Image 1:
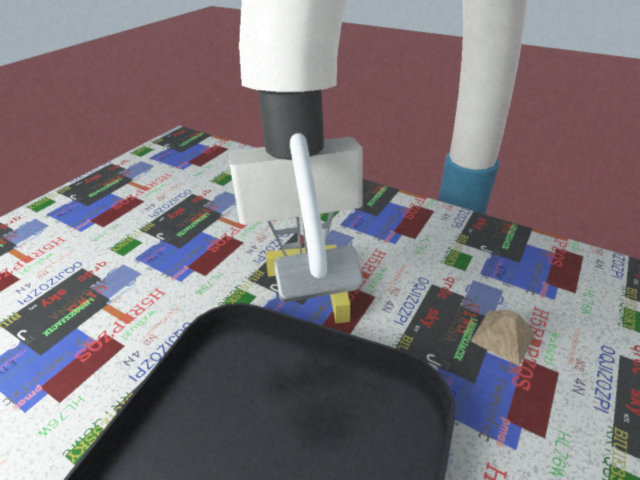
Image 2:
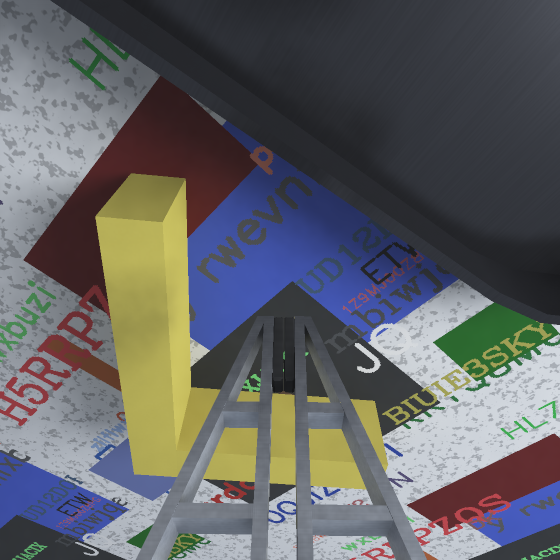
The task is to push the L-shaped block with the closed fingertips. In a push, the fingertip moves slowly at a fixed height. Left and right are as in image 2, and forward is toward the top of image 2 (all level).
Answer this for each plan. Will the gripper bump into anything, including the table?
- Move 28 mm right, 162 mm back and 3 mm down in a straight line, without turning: No
